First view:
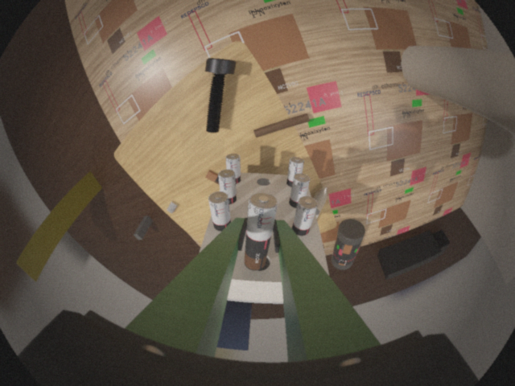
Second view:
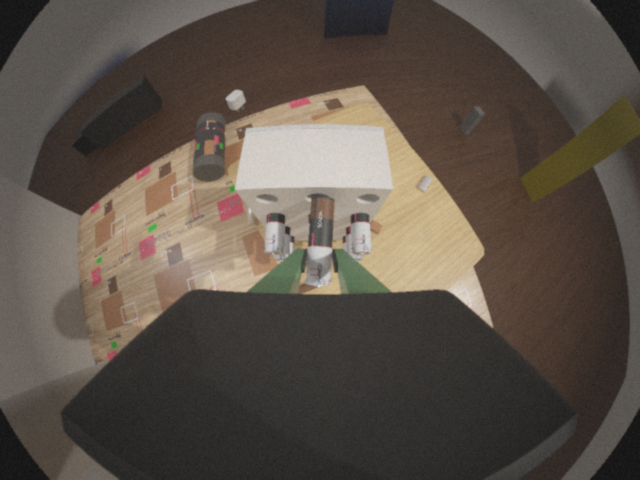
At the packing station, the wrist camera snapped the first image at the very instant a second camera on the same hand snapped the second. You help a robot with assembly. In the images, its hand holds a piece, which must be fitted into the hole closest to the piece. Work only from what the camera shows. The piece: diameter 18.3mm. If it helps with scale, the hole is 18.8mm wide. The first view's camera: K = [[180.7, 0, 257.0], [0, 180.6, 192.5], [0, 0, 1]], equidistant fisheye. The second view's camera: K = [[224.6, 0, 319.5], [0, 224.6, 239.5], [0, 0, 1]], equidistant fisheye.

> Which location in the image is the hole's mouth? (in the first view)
[259, 261]
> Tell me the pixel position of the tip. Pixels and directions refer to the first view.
[254, 262]
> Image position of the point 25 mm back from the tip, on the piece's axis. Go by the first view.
[257, 243]
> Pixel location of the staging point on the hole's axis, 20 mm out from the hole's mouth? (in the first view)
[260, 249]
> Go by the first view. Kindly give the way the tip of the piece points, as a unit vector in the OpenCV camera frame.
[-0.10, 0.84, 0.53]
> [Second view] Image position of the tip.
[323, 199]
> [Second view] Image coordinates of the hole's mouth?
[317, 198]
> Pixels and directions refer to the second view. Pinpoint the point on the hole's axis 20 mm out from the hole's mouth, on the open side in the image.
[317, 222]
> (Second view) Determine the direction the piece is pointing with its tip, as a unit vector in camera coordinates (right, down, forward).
[0.06, -0.99, 0.13]
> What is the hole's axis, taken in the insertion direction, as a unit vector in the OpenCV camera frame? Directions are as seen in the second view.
[0.00, -0.97, 0.24]
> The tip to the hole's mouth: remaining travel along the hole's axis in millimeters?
2 mm
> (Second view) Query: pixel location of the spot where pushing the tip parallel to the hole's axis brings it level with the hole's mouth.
[323, 197]
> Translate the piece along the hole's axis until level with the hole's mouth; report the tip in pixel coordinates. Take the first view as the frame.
[254, 263]
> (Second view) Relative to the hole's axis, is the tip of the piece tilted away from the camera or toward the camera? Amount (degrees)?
toward, 6°
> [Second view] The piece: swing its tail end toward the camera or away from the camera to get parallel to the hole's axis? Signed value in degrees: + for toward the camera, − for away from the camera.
6
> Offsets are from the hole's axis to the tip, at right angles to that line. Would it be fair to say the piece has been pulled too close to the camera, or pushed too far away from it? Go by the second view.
pulled
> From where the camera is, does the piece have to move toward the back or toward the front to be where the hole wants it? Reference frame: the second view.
back
